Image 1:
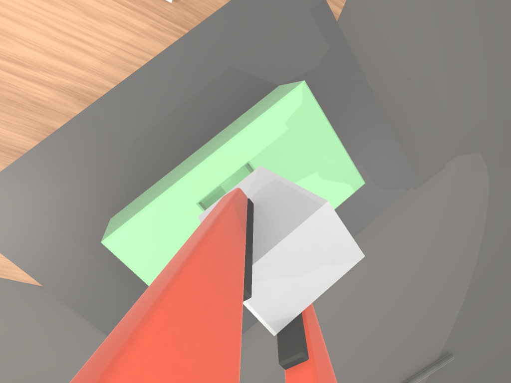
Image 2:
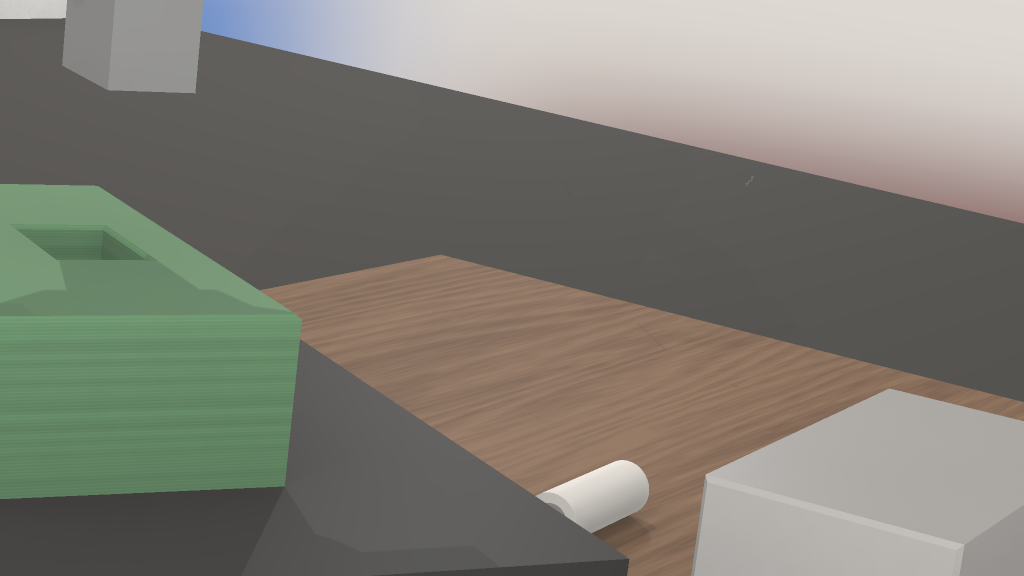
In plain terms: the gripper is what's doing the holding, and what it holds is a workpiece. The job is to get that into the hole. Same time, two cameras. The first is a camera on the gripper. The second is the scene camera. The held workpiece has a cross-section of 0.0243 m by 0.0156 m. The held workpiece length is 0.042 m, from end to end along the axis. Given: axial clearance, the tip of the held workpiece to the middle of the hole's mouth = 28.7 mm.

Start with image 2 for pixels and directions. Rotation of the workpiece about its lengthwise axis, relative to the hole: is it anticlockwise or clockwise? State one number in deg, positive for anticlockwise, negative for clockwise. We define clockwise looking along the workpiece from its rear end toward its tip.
0.0
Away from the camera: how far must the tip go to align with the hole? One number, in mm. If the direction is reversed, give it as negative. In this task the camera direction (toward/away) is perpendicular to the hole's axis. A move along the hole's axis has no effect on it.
-2.8
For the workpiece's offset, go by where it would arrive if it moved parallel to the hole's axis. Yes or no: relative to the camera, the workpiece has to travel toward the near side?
Yes
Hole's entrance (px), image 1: (236, 198)
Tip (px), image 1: (244, 209)
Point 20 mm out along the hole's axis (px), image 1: (249, 213)
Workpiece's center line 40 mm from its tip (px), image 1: (297, 267)
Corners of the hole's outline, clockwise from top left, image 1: (198, 203), (248, 163), (271, 193), (224, 233)
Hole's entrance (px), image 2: (82, 241)
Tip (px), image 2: (127, 79)
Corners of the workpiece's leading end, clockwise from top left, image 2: (62, 65), (146, 68), (195, 93), (107, 90)
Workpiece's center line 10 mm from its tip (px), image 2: (132, 21)
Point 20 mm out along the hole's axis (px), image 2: (91, 128)
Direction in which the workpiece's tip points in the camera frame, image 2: [-0.11, 0.97, 0.22]
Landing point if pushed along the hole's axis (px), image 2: (113, 241)
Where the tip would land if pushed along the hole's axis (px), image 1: (225, 188)
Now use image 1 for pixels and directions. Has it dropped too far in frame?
No
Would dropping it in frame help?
Yes
